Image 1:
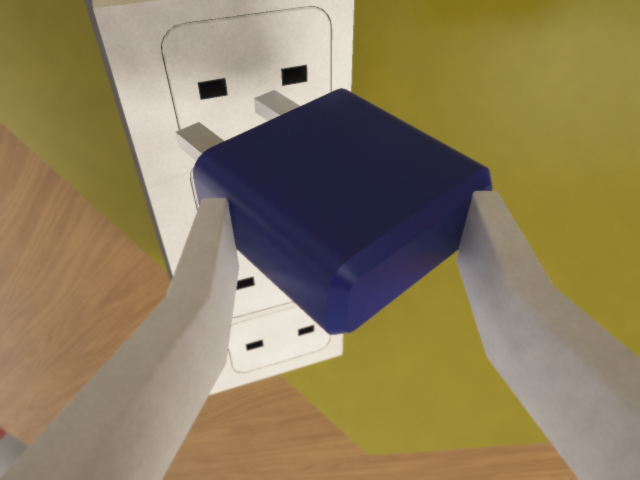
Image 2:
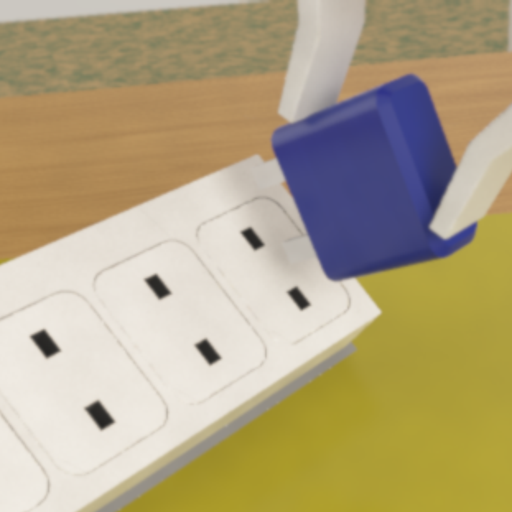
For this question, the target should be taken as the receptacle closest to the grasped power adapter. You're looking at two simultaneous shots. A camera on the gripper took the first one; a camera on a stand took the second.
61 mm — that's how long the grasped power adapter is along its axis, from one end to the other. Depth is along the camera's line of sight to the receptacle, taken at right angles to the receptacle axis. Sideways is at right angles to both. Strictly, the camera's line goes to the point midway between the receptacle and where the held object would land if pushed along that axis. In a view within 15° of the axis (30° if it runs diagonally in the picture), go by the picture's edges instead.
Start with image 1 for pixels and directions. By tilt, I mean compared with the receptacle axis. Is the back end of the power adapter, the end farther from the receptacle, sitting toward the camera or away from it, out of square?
Away from it
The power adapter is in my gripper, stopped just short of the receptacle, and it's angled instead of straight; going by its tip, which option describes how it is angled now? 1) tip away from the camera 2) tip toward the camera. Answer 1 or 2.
2
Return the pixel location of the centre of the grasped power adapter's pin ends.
(227, 116)
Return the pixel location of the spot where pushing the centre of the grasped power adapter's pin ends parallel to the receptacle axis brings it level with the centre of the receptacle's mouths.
(216, 90)
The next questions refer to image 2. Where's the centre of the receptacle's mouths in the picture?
(275, 268)
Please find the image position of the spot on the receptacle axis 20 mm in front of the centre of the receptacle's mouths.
(308, 230)
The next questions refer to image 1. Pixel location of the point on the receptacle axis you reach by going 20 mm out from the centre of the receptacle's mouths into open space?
(275, 119)
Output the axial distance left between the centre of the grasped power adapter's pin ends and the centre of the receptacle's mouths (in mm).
14
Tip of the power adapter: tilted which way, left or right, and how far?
21° to the left
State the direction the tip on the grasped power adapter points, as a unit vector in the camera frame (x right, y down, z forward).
[-0.67, -0.53, 0.52]
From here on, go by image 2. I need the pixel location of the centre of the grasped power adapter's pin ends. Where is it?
(274, 214)
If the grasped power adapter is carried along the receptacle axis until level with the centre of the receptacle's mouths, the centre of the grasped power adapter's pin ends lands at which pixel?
(253, 241)
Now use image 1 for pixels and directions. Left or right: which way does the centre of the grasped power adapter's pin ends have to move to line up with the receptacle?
right
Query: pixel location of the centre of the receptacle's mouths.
(254, 82)
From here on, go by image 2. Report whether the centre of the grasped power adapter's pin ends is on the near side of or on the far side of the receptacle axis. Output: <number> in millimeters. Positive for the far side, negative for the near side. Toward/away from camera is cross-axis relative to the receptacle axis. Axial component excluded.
2
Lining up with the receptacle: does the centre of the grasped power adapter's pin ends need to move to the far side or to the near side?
near side
